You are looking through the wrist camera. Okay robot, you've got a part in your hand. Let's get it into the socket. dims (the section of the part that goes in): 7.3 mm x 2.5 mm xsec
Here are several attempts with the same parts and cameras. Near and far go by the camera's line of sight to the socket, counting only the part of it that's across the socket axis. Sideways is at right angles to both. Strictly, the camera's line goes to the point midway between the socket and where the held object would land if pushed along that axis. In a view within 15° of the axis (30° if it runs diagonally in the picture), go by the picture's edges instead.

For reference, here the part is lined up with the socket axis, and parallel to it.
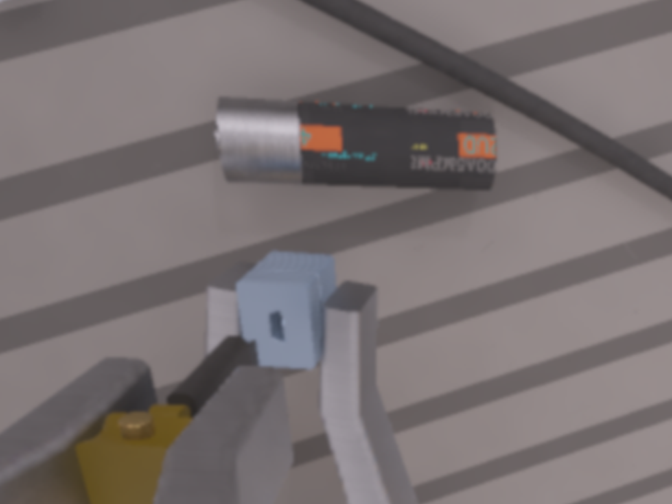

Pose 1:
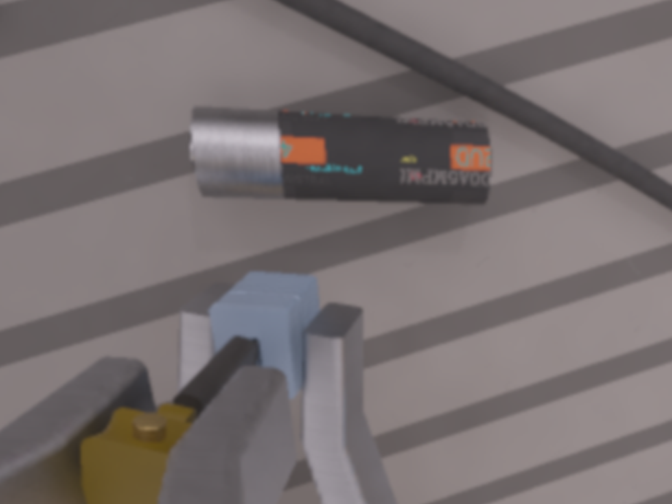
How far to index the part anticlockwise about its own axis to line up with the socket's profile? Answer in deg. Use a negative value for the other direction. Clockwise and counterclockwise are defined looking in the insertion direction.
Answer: 12.0
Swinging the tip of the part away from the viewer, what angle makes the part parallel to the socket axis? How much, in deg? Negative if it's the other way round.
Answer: 0.0
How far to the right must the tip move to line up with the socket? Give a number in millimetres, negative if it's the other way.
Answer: 0.1
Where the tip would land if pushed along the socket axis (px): (253, 353)

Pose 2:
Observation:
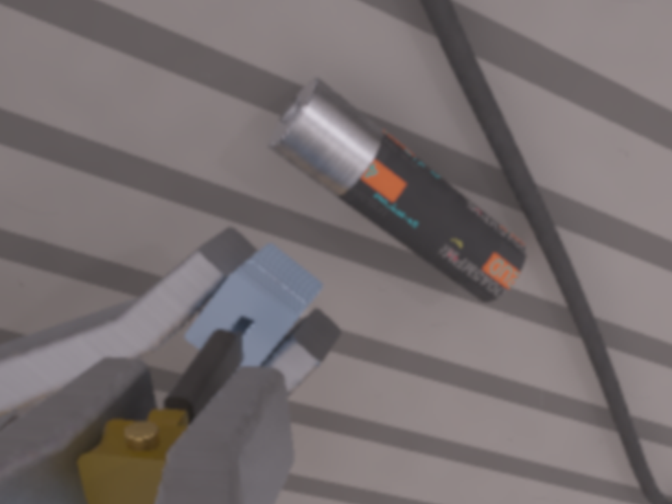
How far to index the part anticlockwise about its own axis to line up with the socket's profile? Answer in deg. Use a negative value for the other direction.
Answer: -34.1
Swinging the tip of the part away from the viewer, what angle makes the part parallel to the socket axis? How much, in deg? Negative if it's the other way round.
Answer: 0.8
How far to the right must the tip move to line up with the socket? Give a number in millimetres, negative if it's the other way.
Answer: -2.0
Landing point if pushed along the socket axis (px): (248, 332)

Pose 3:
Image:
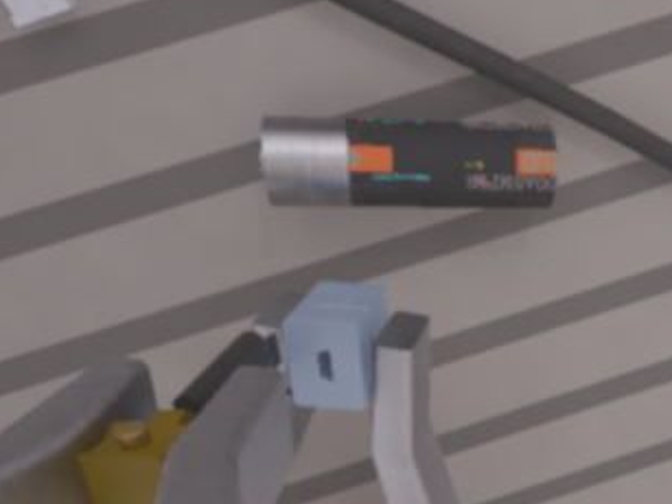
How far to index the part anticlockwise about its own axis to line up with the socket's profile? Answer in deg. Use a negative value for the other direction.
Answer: -3.8
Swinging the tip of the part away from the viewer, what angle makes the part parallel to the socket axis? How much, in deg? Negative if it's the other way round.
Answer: 3.9
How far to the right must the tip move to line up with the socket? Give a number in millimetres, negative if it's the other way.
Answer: 10.9
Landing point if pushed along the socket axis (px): (274, 346)

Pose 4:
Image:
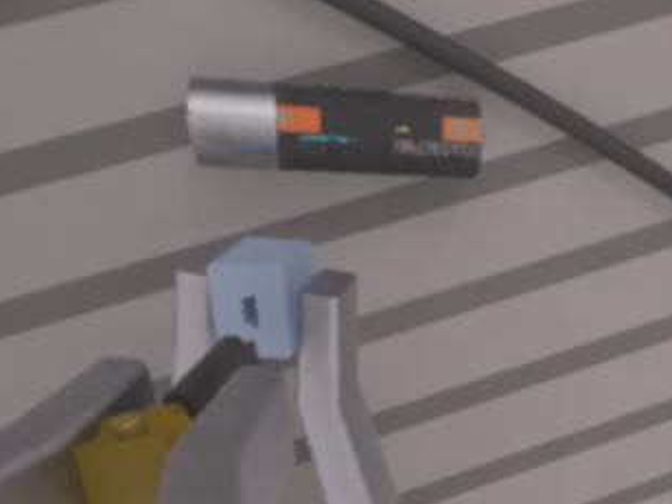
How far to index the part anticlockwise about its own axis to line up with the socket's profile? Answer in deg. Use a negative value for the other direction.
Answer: -7.5
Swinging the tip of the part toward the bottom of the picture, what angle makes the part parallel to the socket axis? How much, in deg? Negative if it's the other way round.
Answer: 2.0
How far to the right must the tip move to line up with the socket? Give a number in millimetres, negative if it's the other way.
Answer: -1.6
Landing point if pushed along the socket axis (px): (263, 342)

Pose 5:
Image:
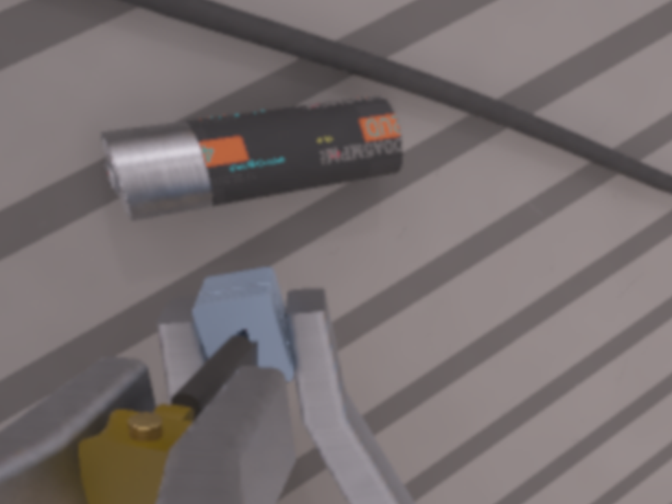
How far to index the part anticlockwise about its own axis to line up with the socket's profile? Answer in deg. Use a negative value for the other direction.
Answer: 17.6
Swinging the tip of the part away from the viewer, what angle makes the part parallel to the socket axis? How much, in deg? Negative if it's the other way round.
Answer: 7.6
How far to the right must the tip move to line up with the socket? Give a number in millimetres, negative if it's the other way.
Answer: -2.0
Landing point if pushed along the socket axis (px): (254, 343)

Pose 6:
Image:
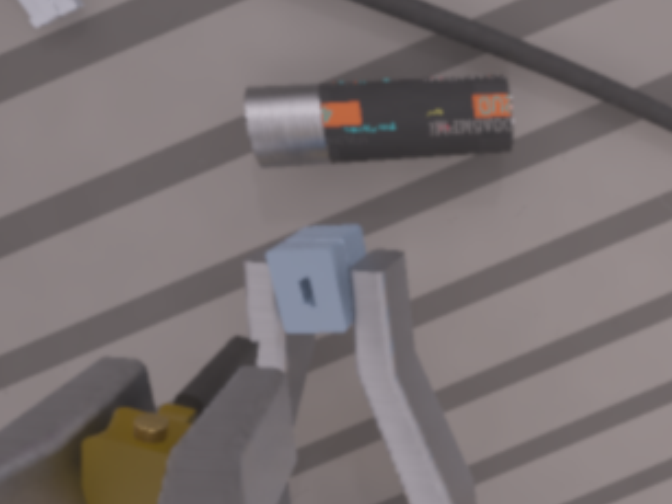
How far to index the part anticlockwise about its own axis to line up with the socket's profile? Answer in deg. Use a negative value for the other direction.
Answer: 21.0
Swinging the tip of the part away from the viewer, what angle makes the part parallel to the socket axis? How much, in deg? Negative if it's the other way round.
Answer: -3.2
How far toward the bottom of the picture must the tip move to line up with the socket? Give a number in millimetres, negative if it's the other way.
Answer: -2.2
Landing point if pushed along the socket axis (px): (301, 309)

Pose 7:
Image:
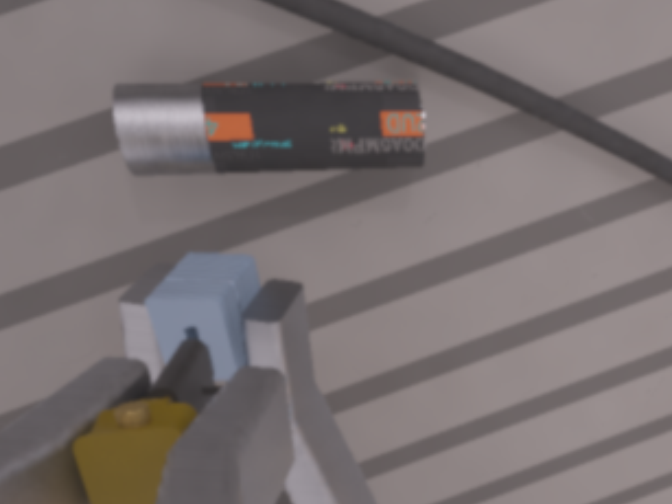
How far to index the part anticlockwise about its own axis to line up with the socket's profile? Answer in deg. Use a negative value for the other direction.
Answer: -1.8
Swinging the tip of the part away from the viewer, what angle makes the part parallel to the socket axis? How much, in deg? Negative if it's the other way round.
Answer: -16.8
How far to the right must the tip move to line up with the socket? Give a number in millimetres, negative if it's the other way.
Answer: -4.4
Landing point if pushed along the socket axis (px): (218, 342)
